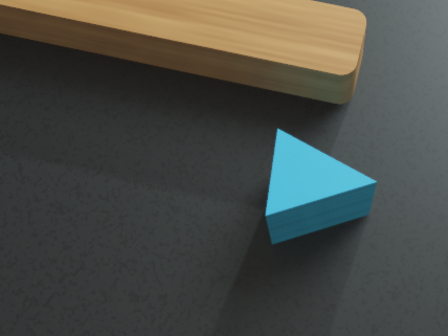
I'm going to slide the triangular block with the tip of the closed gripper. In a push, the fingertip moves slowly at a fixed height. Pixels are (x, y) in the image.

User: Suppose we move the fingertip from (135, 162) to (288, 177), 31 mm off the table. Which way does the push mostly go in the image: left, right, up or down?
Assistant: right

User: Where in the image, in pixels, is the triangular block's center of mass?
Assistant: (307, 192)

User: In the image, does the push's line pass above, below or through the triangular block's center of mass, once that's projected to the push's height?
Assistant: Through it

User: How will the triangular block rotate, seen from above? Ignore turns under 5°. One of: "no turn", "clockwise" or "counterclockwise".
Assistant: no turn
